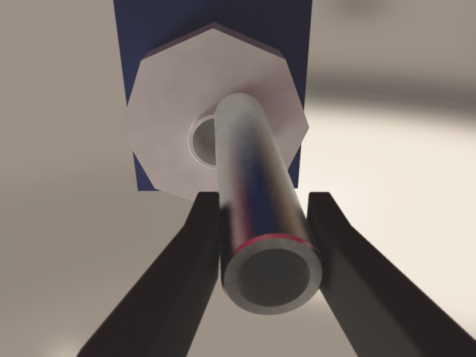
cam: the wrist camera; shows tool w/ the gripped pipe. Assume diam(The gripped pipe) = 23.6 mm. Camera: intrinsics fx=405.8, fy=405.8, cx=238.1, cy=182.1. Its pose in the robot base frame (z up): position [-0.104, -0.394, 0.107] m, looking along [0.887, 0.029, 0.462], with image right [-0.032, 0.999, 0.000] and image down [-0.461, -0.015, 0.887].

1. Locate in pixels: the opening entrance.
(218, 142)
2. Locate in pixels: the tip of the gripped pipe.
(239, 117)
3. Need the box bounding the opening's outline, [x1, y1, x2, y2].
[192, 117, 243, 165]
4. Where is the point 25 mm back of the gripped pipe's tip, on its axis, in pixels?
(243, 136)
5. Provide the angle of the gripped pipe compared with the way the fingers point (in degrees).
4 degrees
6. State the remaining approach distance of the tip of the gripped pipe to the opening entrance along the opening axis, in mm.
3.6 mm
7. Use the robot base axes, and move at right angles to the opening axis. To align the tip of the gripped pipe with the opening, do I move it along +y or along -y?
-y
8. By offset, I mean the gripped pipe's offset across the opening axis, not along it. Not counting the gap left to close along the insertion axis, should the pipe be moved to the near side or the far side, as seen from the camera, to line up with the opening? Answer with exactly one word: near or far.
far
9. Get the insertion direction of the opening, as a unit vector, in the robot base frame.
[1.00, 0.00, 0.00]
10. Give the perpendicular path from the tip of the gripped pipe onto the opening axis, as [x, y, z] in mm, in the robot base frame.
[0.0, -10.2, 13.8]
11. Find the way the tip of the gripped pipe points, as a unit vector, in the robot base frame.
[1.00, -0.03, 0.00]
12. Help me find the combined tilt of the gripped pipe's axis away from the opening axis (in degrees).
2 degrees
